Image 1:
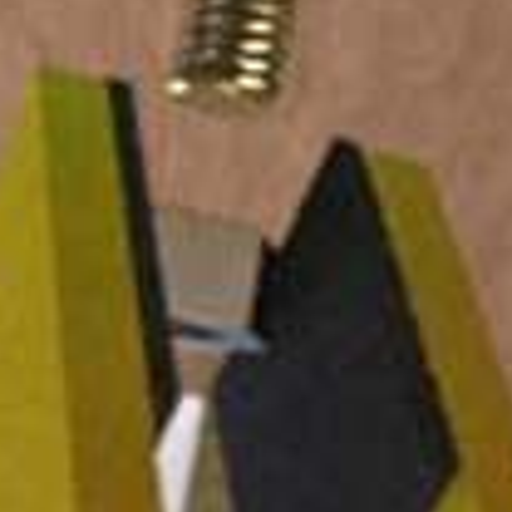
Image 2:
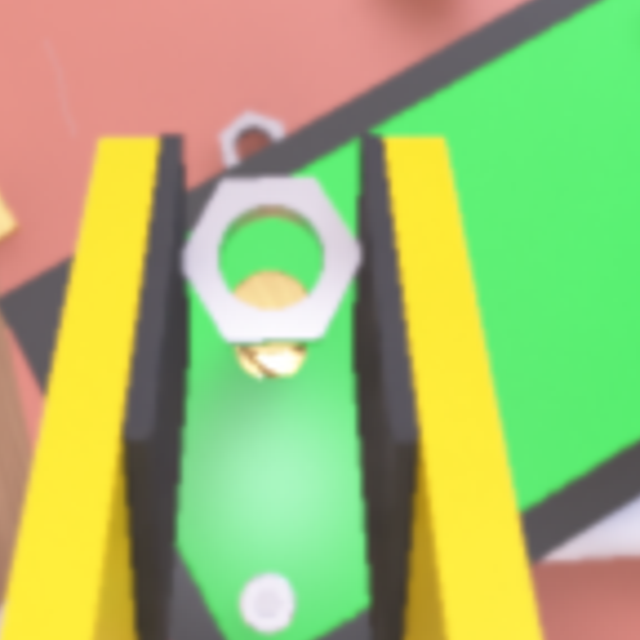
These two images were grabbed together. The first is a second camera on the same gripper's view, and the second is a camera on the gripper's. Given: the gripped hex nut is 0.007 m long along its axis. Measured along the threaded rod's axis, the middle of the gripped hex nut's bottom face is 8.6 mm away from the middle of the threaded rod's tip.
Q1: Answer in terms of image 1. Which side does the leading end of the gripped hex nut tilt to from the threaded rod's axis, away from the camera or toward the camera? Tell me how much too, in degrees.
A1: 0°

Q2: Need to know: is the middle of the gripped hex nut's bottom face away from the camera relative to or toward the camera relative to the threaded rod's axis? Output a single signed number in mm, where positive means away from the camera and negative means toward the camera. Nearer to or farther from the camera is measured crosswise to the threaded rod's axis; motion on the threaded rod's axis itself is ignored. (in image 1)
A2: 3

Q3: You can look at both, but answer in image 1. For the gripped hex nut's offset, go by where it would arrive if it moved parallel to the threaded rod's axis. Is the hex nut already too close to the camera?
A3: No
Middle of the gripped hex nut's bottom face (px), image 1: (183, 230)
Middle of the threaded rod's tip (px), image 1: (221, 103)
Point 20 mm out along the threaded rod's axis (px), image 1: (166, 391)
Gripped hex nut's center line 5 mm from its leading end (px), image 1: (170, 301)
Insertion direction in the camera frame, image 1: [0.20, -0.97, 0.13]
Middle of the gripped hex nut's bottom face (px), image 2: (271, 268)
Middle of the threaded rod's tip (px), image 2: (270, 313)
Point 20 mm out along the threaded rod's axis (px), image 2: (269, 282)
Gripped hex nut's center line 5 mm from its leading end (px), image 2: (271, 260)
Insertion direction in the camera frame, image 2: [0.01, 0.28, 0.96]
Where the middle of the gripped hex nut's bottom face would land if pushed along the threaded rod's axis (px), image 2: (272, 282)
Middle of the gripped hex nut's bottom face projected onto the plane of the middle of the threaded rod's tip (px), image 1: (206, 110)
